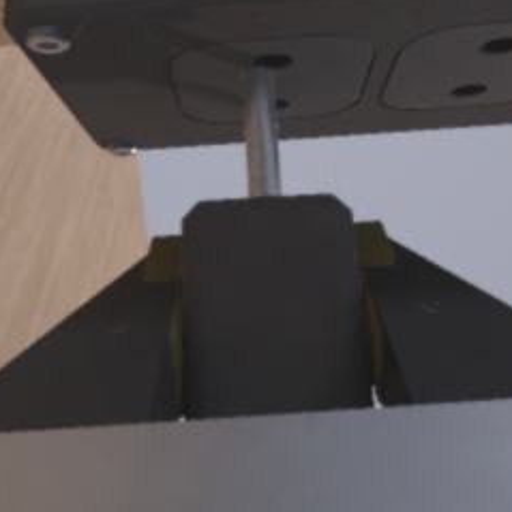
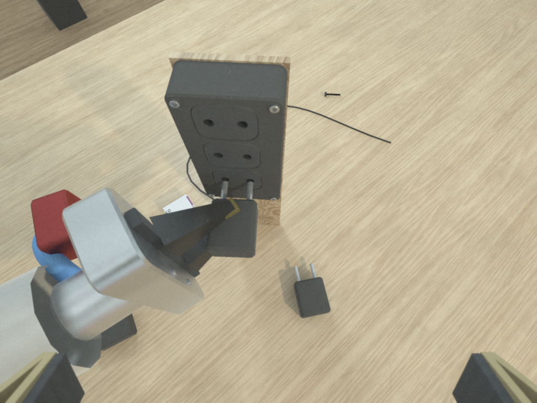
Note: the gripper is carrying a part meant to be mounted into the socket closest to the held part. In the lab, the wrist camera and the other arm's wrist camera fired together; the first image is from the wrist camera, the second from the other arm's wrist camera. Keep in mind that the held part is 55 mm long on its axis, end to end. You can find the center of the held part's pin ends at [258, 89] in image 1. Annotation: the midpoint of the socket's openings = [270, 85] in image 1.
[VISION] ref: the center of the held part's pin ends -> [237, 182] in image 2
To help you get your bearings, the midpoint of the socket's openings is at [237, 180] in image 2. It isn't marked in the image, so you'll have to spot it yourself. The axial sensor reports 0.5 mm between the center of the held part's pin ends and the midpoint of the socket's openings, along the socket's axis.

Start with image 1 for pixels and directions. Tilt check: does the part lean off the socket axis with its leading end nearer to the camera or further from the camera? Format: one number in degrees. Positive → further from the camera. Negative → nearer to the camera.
-2
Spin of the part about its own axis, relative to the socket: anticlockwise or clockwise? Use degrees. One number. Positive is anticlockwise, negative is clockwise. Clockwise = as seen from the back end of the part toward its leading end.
1
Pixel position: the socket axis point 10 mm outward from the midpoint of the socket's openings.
[276, 151]
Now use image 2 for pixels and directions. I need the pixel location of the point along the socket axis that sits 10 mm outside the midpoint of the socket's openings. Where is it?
[236, 192]
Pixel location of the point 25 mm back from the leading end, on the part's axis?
[234, 212]
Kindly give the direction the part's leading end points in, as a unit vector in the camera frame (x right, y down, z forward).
[0.04, -0.91, 0.41]
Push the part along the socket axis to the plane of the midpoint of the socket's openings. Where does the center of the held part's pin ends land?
[238, 181]
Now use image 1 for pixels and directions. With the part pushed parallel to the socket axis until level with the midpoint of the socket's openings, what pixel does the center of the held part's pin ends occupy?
[258, 86]
